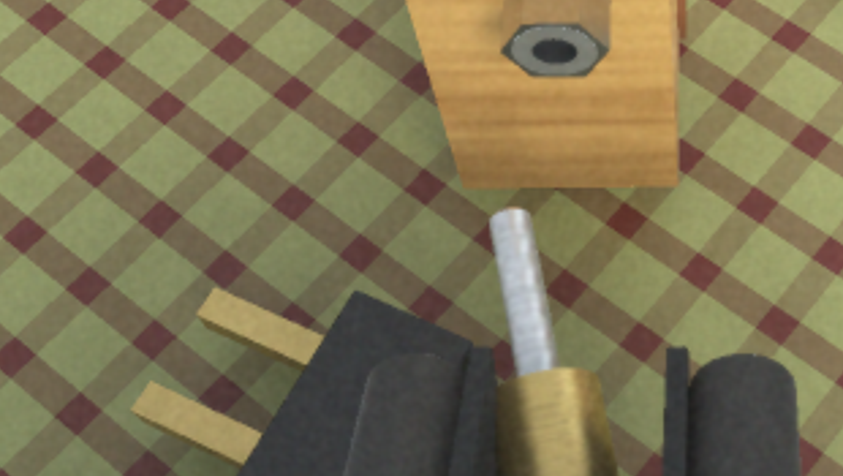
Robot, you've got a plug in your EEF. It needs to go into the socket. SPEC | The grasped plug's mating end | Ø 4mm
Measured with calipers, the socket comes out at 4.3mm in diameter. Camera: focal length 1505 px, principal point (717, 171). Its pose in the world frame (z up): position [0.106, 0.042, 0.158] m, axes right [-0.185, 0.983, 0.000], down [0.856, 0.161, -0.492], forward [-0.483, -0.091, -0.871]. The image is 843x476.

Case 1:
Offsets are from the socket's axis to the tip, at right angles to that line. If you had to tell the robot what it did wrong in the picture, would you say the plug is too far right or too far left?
I'd say it's too far left.
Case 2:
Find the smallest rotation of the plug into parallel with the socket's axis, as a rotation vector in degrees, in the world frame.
[1, -2, -12]
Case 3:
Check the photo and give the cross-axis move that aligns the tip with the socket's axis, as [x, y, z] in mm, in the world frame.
[-0.9, 4.4, 7.0]
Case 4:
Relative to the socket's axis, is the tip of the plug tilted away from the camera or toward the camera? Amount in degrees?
Toward, 1°
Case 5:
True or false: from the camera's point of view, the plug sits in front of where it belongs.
False
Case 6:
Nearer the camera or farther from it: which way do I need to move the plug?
Nearer the camera.
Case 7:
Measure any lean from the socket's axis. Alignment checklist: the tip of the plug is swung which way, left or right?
left
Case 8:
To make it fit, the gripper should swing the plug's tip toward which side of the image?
Right
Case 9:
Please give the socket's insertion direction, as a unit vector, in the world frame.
[-0.98, -0.20, 0.00]
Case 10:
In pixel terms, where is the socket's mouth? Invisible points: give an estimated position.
(554, 51)
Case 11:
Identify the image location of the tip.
(508, 213)
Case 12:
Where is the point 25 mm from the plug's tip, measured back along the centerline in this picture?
(556, 466)
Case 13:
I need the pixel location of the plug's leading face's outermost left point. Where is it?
(494, 215)
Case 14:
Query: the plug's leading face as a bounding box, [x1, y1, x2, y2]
[494, 206, 523, 220]
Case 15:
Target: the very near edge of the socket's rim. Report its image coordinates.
(555, 38)
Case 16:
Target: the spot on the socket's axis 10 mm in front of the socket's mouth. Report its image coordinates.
(550, 141)
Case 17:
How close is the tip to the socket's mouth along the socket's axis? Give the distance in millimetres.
13.7 mm
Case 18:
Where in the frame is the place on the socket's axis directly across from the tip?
(548, 177)
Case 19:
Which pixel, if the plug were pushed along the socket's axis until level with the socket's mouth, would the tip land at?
(516, 91)
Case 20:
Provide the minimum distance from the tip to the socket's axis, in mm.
8.3 mm
